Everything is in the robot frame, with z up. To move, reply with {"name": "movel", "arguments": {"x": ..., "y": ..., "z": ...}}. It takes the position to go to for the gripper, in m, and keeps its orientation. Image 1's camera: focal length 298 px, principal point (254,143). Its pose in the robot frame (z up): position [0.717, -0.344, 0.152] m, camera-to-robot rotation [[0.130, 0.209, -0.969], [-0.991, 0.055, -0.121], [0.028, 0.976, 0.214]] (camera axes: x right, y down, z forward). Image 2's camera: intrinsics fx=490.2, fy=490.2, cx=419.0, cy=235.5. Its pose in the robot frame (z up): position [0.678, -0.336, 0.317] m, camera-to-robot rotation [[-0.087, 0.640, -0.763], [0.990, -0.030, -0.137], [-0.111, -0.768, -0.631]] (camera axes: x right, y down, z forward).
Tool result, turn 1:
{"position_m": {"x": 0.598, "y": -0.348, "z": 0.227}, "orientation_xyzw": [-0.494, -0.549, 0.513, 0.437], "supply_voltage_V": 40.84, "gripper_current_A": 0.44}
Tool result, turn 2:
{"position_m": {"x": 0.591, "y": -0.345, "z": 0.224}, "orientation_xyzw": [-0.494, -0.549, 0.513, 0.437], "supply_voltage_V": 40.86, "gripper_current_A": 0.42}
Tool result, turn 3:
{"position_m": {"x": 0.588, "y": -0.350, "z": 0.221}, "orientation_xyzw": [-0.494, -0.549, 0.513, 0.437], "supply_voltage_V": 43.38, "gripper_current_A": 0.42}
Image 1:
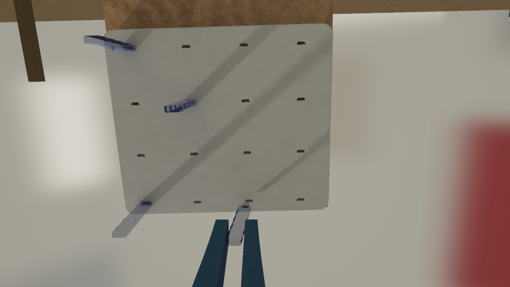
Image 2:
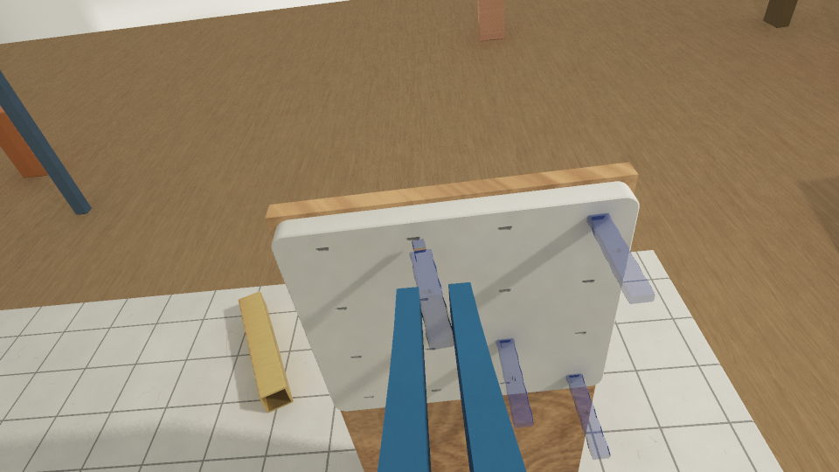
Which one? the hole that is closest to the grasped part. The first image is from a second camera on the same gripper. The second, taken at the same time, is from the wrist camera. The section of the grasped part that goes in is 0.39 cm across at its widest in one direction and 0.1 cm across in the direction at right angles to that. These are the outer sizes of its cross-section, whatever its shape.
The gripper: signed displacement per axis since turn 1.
{"x": -0.010, "y": -0.002, "z": -0.006}

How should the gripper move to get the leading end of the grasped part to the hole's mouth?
{"name": "movel", "arguments": {"x": 0.587, "y": -0.352, "z": 0.220}}
